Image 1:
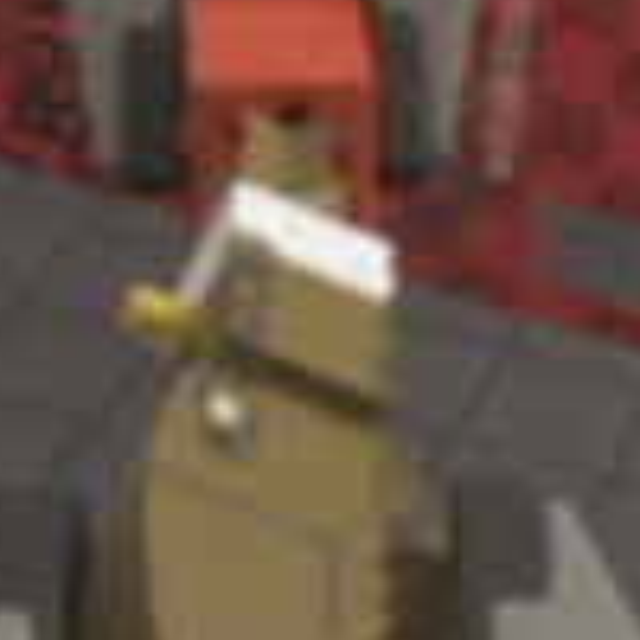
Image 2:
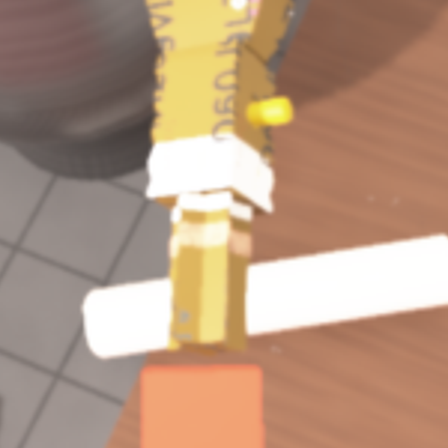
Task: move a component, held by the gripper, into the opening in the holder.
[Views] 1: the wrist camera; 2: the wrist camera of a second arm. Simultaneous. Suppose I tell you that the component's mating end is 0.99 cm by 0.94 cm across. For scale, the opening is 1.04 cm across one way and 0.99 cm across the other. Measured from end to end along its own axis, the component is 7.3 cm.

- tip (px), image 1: (280, 164)
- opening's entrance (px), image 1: (282, 161)
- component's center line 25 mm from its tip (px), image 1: (275, 335)
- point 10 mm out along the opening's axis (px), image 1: (288, 211)
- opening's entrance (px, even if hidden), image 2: (202, 373)
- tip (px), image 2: (203, 347)
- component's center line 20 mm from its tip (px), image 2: (211, 190)
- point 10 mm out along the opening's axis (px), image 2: (201, 291)
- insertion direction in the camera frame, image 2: [0.02, 0.96, -0.27]
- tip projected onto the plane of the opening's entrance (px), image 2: (204, 373)
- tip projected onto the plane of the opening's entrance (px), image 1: (279, 150)
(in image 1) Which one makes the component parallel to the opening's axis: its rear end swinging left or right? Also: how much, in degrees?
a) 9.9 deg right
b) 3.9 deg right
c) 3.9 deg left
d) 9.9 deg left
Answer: b
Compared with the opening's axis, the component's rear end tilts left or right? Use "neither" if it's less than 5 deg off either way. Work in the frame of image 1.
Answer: neither
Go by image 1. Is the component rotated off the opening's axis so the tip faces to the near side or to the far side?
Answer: near side
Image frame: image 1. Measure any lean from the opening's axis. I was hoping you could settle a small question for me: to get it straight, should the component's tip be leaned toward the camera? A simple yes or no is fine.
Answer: No
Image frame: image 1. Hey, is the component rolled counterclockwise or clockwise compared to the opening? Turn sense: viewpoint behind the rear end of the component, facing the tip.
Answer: clockwise
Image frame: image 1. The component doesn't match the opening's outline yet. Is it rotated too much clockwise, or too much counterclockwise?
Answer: It's rotated too much clockwise.
